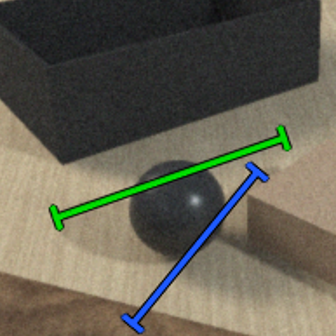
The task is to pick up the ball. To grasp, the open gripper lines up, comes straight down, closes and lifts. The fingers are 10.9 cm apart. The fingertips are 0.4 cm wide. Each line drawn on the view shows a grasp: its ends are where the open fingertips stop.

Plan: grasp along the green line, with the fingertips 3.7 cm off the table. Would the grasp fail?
Yes.
